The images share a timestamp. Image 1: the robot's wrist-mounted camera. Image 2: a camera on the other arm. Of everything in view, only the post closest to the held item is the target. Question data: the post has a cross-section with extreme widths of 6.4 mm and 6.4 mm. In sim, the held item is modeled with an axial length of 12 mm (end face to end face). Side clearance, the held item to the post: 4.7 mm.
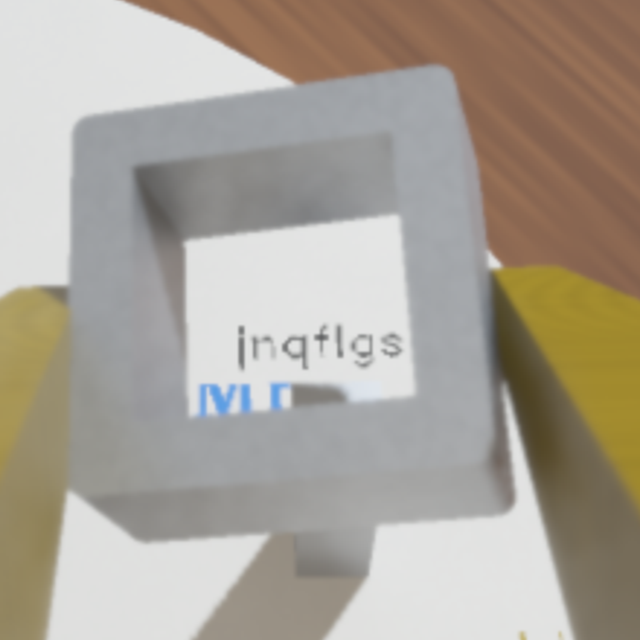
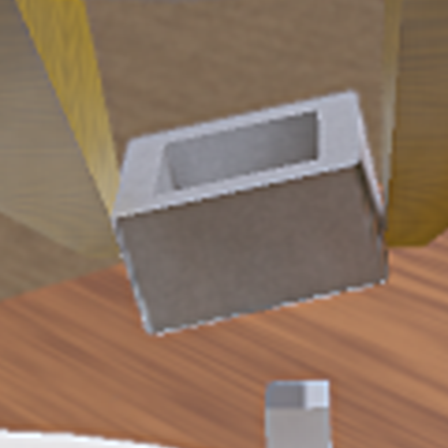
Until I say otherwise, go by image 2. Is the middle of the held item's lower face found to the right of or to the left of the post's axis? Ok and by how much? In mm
2.0 mm left

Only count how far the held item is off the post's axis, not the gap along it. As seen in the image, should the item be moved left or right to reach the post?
Right

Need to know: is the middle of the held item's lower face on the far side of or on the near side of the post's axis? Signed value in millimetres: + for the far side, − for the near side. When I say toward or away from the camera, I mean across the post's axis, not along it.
1.5

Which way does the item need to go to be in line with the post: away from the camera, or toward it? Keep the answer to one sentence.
It needs to go toward the camera.

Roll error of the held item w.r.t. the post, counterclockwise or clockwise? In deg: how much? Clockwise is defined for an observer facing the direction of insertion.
1° counterclockwise

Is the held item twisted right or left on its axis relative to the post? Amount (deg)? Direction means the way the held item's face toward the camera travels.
1° right

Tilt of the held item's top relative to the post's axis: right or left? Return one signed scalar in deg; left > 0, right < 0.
12

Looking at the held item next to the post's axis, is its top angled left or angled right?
left
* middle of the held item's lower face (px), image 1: (307, 342)
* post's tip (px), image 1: (337, 426)
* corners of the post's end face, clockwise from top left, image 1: (290, 382), (380, 381), (386, 471), (293, 473)
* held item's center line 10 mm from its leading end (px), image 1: (273, 286)
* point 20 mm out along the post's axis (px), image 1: (343, 330)
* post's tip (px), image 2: (297, 394)
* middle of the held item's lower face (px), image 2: (270, 264)
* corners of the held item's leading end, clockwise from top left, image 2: (162, 247), (381, 199), (391, 283), (145, 338)
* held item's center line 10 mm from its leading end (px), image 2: (244, 171)
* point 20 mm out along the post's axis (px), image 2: (288, 210)
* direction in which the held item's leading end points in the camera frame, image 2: [0.18, 0.88, 0.44]
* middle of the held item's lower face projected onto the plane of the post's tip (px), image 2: (277, 388)
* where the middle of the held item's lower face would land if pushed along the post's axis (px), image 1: (307, 406)

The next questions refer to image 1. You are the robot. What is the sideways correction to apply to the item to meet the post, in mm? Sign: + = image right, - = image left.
+2.2 mm

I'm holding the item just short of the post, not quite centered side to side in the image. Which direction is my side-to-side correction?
Rightward.

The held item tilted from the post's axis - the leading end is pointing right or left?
right

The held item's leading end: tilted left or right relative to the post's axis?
right
